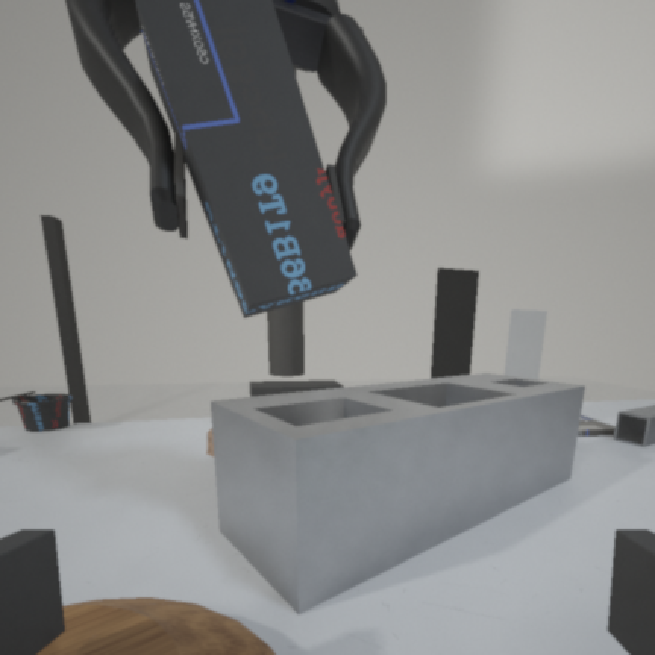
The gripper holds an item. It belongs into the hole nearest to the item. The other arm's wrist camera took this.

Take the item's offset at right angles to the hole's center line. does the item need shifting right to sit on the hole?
yes
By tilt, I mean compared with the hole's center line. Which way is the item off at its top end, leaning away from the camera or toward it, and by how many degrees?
Away from the camera, 4°
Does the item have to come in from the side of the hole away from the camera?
Yes
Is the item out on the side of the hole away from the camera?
Yes
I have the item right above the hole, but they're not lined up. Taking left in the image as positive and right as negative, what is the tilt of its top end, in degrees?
19°
